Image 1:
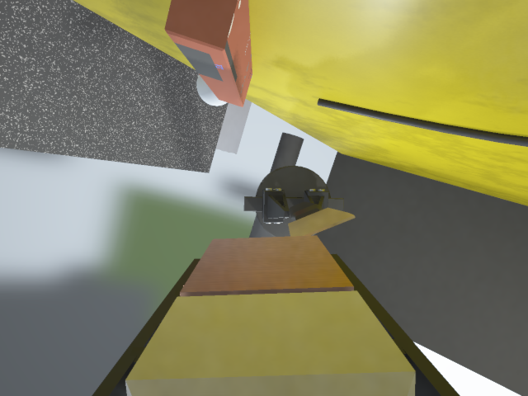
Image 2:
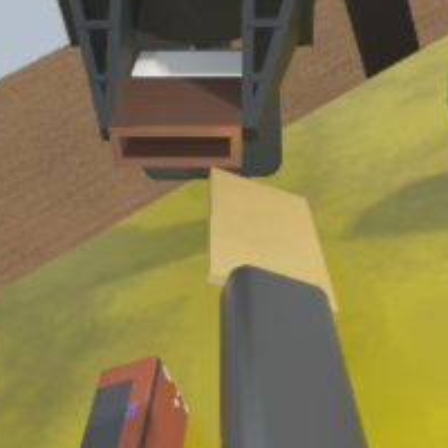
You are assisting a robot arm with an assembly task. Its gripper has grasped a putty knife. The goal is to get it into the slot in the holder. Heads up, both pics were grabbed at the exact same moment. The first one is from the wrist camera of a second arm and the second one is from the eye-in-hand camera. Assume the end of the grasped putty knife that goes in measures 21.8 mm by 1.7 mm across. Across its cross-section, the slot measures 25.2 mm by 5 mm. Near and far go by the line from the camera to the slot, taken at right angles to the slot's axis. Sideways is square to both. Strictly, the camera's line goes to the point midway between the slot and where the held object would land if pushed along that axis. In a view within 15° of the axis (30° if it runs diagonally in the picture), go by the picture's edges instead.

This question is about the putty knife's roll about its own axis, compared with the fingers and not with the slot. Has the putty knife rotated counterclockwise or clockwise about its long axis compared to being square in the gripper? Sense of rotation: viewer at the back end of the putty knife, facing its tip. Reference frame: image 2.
clockwise
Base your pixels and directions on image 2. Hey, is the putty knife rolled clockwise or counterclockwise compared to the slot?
clockwise
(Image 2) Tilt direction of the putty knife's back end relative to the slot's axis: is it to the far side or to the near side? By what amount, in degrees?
near side, 7°
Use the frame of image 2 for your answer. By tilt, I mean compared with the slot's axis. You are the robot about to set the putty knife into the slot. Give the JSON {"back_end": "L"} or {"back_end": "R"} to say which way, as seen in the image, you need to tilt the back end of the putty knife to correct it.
{"back_end": "L"}
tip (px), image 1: (323, 229)
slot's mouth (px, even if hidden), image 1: (265, 253)
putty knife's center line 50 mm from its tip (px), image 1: (309, 218)
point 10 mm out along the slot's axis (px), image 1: (264, 244)
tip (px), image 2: (258, 184)
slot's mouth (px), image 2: (175, 147)
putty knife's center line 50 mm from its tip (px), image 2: (270, 275)
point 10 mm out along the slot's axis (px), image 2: (171, 164)
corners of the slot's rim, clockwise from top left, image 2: (119, 136), (230, 136), (231, 157), (122, 157)
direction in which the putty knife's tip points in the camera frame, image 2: [-0.07, -0.50, 0.86]
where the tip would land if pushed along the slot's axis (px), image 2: (259, 162)
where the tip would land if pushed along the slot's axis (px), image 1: (331, 238)
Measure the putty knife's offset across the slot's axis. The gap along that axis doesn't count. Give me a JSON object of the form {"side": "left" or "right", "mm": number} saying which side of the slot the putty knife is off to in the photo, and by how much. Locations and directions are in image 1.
{"side": "right", "mm": 19.1}
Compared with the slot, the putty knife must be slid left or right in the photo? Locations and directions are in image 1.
Left
